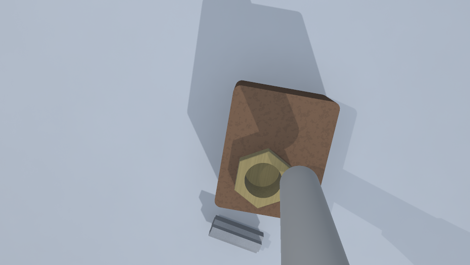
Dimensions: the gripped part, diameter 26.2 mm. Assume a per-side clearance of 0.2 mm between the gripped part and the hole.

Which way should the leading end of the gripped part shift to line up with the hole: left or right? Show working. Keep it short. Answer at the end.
Leading end at (299, 184), hole at (263, 180)
Gap along the axis ≈ 10.7 mm
Pushed straight in, it lands at (297, 178)
Its miss has a component of 33.6 px right
Scale that way ≈ 1.43 px/mm
Offset = 33.6 / 1.43 = 23.5 mm
=> Left
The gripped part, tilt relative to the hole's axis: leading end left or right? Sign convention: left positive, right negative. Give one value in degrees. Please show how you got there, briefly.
Leading end at (299, 184)
50 mm back along its center line: (305, 215)
If it were straight, that would be at (312, 220)
The difference has a component of 6.0 px left
At about 1.9 px/mm, that's 6.0 / 1.9 = 3.2 mm
Its rear end leans asin(3.2 / 50) = 4° that way, so its leading end points right
=> -4
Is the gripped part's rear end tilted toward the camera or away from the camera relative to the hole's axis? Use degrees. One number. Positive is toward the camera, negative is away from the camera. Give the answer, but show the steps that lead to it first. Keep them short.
If it were straight, the gripped part would be seen about 24° from end-on
It's seen about 19° from end-on
Its rear end leans 24 - 19 = 5° toward the camera, so its leading end points away from the camera
=> 5
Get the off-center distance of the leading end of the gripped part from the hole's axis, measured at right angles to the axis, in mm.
23.9
